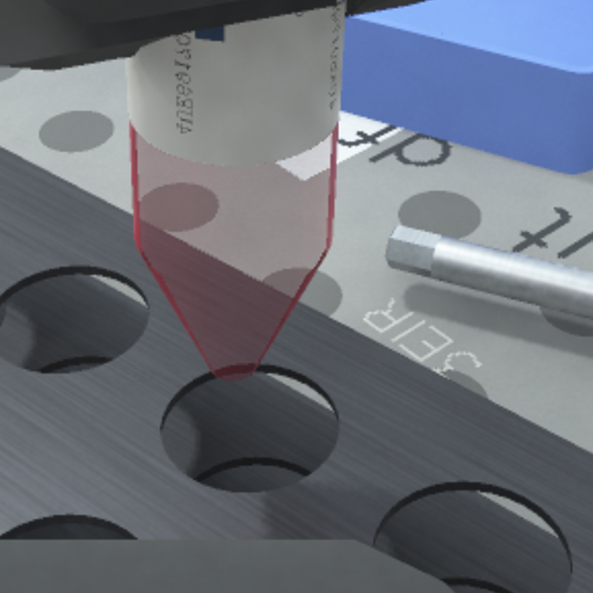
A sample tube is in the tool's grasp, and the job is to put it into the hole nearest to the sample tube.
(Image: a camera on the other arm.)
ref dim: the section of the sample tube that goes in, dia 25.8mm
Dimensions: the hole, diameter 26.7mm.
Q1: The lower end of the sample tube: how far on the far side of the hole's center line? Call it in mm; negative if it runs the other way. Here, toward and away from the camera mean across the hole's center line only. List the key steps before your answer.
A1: Bottom at (233, 365), hole at (250, 425)
Gap along the axis ≈ 16.9 mm
Pushed straight in, it lands at (238, 451)
Its miss has a component of 25.4 px to the near side
Scale that way ≈ 4.93 px/mm
Offset = 25.4 / 4.93 = 5.2 mm
Answer: -5.2

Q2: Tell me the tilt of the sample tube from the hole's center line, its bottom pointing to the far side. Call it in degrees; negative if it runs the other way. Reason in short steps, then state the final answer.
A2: If it were straight, the sample tube would be seen about 47° from end-on
It's seen about 48° from end-on
Its upper end leans 48 - 47 = 1° to the far side, so its bottom points to the near side
Answer: -1

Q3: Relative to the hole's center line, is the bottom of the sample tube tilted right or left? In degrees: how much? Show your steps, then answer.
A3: Bottom at (233, 365)
50 mm back along its center line: (234, 50)
If it were straight, that would be at (214, 55)
The difference has a component of 20.0 px right
At about 8.39 px/mm, that's 20.0 / 8.39 = 2.4 mm
Its upper end leans asin(2.4 / 50) = 3° that way, so its bottom points left
Answer: Left, 3°
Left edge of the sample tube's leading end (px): (209, 366)
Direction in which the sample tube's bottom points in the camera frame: [-0.01, 0.82, 0.57]
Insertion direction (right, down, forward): [0.03, 0.81, 0.59]
